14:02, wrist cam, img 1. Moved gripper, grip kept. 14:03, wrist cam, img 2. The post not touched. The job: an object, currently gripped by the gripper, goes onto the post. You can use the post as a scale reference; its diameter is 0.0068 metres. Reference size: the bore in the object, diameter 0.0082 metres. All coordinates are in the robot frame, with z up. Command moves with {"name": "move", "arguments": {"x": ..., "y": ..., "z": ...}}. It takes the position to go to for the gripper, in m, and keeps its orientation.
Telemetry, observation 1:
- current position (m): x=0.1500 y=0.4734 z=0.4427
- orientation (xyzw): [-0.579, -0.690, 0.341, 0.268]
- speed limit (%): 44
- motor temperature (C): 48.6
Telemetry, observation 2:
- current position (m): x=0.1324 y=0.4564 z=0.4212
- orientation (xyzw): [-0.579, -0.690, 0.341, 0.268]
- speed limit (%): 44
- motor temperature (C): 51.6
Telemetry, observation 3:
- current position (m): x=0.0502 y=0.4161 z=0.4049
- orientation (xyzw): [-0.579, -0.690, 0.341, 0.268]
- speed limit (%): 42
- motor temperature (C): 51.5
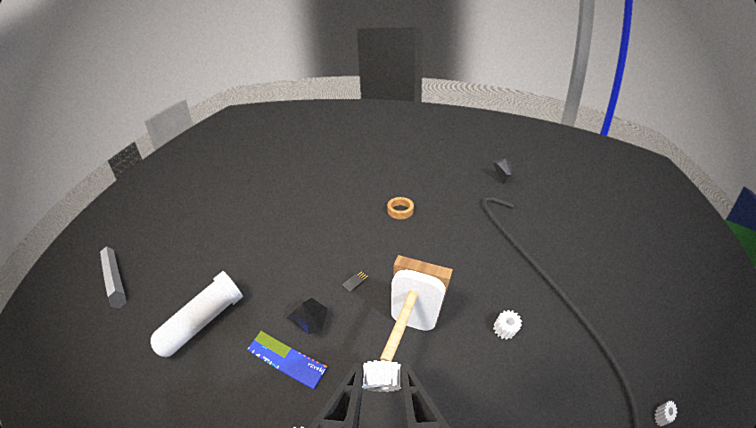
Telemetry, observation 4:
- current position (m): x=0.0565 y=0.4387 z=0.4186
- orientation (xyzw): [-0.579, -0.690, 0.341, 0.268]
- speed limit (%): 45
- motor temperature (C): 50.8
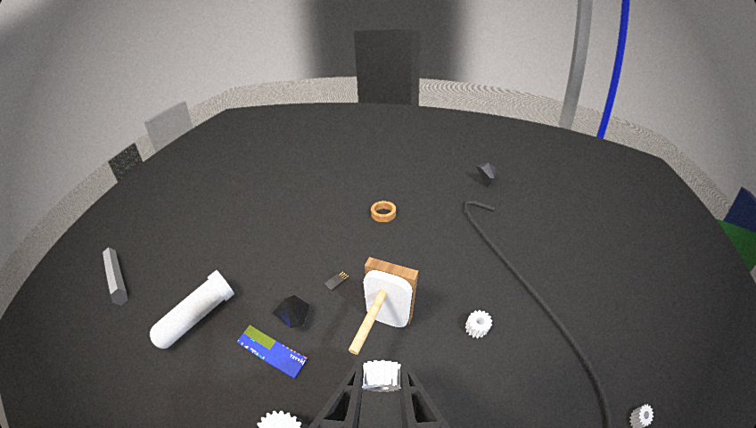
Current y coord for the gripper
0.4387 m
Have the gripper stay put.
{"name": "move", "arguments": {"x": 0.0565, "y": 0.4387, "z": 0.4186}}
